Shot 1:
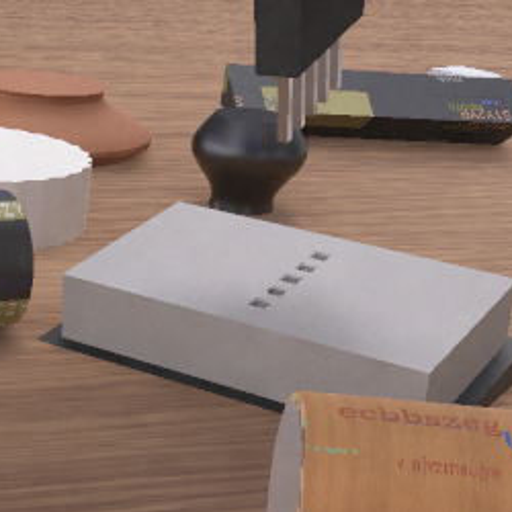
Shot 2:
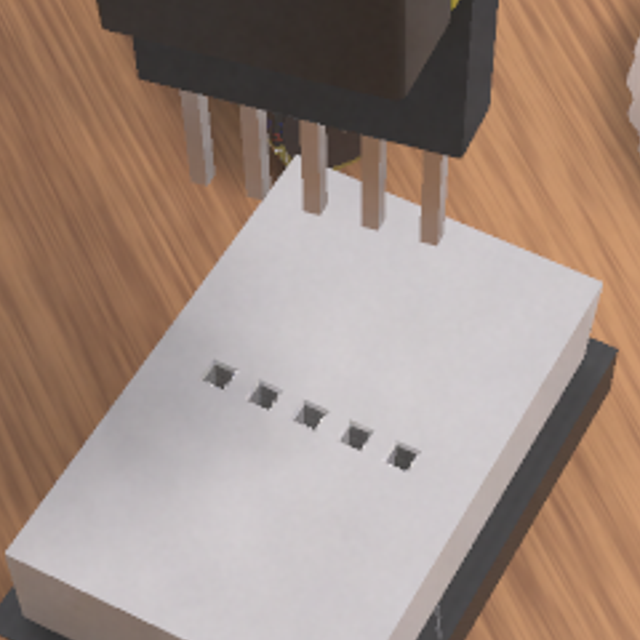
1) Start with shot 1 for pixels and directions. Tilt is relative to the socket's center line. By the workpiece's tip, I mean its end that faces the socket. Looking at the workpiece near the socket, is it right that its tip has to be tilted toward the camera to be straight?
Yes

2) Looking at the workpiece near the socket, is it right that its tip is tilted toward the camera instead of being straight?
No

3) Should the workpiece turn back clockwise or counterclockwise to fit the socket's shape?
clockwise

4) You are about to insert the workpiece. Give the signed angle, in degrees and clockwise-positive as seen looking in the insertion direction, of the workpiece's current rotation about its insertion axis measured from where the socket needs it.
-6°

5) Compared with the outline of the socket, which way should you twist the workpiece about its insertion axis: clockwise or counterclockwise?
Twist it clockwise.

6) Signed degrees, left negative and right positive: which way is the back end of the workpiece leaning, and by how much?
-5°

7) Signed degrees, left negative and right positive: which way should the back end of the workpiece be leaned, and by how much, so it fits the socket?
+5°
